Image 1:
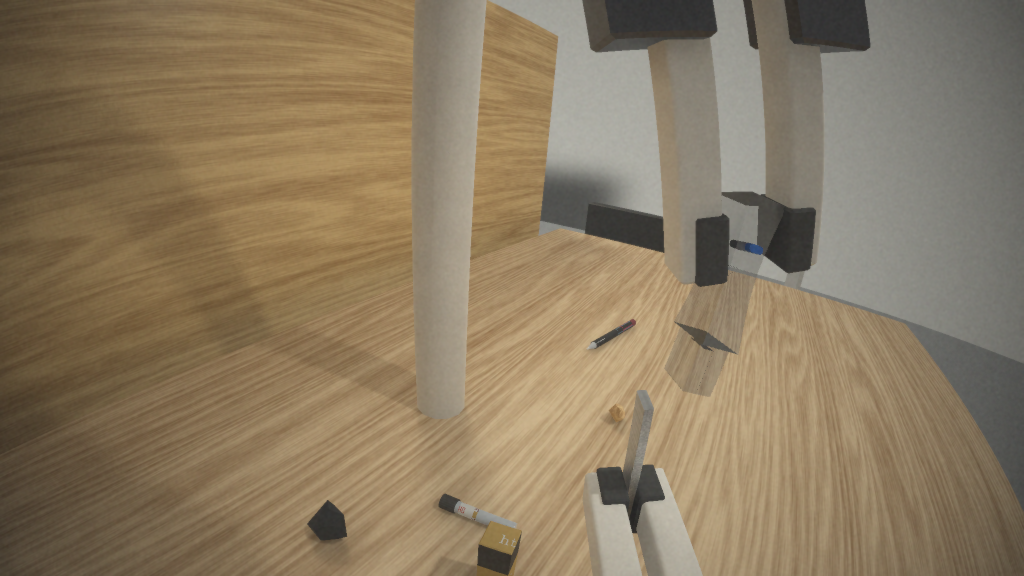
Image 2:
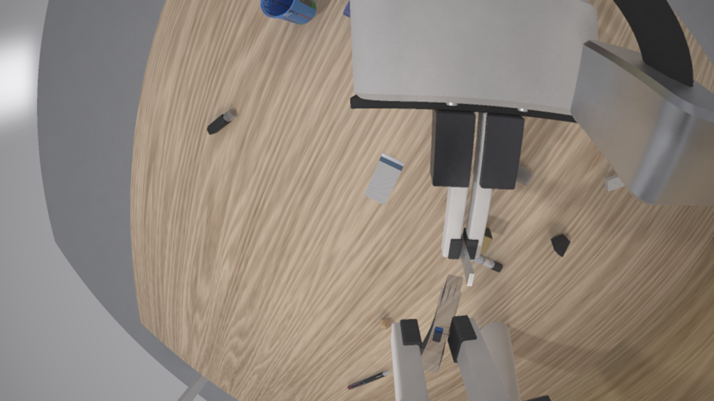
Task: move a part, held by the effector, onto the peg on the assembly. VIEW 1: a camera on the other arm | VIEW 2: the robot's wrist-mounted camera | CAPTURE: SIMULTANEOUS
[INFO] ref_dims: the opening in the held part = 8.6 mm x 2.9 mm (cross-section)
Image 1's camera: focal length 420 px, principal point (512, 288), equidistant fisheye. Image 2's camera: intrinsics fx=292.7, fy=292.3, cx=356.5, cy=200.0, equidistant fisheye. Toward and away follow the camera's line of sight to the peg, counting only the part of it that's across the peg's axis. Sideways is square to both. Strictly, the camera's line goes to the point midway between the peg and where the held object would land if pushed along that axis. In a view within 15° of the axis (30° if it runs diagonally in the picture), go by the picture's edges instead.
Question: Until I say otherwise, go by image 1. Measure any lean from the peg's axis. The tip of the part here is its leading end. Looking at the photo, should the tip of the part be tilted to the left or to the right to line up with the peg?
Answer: To the right.

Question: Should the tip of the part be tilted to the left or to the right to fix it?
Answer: The tip should be tilted to the right.

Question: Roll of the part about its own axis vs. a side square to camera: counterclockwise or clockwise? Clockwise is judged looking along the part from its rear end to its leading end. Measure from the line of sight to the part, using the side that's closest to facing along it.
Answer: counterclockwise

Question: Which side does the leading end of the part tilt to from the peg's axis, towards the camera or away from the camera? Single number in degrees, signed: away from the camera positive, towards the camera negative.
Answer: -15

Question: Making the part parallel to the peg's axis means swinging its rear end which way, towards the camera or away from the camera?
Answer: towards

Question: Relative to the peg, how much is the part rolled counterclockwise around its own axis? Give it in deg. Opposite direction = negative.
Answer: 0
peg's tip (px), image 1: (645, 399)
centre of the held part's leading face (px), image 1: (686, 382)
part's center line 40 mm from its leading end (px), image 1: (741, 224)
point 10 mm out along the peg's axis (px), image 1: (650, 364)
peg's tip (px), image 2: (470, 280)
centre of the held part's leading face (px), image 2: (454, 284)
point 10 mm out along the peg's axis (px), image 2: (473, 292)
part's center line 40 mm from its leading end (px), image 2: (433, 349)
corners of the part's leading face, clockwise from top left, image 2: (448, 273), (463, 276), (459, 294), (444, 291)
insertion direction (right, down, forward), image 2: [0.16, -0.38, 0.91]
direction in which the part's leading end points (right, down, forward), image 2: [0.43, -0.50, 0.75]
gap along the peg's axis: 4.6 mm
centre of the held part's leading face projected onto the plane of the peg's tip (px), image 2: (453, 279)
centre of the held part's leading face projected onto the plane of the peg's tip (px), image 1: (682, 398)
